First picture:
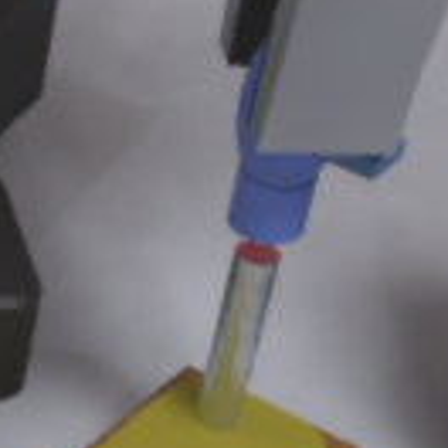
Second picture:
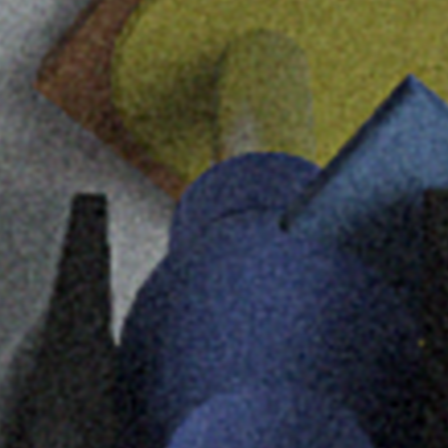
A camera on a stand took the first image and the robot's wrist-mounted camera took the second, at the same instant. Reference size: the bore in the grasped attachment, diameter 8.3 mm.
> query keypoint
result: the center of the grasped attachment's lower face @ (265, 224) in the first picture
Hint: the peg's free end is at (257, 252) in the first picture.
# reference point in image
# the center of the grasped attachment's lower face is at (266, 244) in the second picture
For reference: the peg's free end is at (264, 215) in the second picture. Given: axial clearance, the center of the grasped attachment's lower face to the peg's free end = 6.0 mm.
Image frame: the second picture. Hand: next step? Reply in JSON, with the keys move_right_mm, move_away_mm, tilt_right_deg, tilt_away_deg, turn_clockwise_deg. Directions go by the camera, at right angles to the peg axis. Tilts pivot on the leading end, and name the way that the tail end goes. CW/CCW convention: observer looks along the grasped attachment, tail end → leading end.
{"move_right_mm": -0.1, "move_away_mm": 0.0, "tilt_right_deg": 0, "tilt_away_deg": 0, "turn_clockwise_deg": 0}

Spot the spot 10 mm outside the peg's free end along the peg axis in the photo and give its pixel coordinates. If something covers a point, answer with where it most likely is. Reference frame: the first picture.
(269, 204)

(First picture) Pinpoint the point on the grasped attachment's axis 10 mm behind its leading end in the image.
(277, 175)

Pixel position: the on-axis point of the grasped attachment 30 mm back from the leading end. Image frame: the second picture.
(269, 431)

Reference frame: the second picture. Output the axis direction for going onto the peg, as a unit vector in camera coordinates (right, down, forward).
[-0.01, -0.39, 0.92]

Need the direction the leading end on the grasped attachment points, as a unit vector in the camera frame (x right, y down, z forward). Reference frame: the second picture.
[-0.01, -0.40, 0.92]

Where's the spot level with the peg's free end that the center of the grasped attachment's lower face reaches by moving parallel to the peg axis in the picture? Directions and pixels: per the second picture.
(265, 215)

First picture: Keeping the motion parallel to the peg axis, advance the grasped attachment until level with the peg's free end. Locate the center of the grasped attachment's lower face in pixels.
(258, 253)
